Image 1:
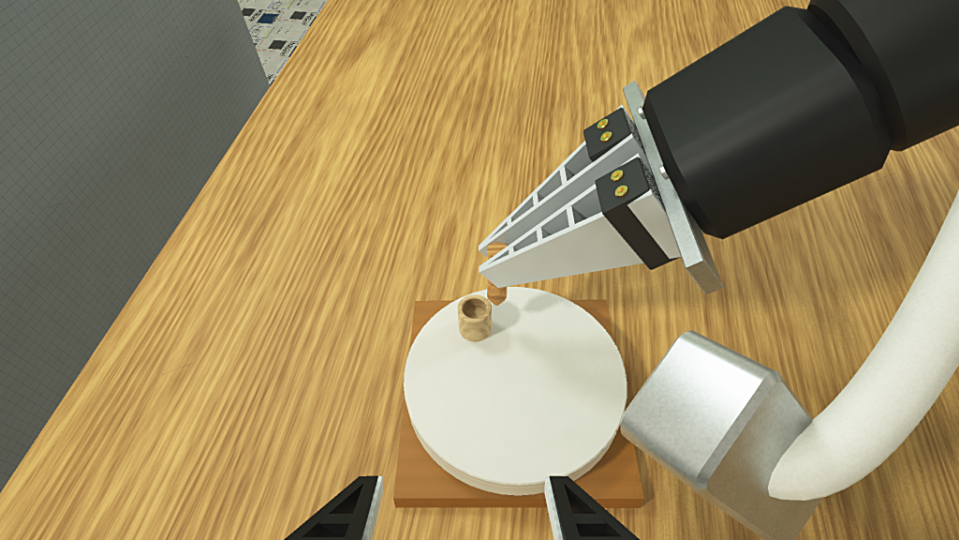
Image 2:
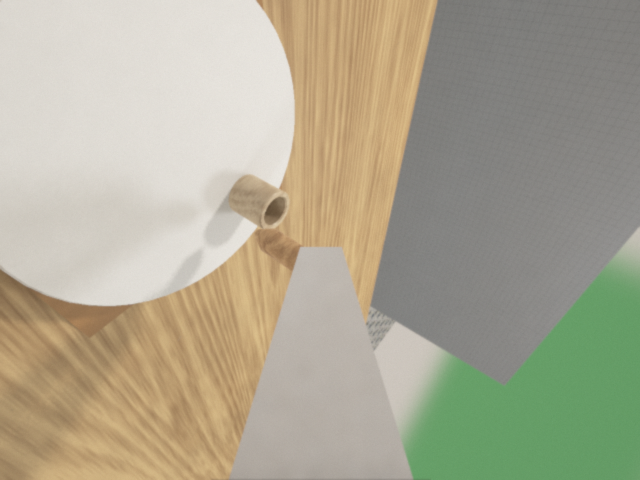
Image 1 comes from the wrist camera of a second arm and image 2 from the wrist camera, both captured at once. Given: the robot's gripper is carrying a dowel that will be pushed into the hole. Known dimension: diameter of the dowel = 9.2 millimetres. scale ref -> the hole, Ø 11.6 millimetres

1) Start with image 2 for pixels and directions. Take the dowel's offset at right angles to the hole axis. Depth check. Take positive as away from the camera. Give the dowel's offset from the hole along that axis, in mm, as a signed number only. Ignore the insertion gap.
-3.5

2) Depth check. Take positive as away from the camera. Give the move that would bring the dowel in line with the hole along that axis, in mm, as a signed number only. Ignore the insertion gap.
+3.5

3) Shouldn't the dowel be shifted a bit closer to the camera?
No

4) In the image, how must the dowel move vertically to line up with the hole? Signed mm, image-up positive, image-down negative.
+10.0 mm
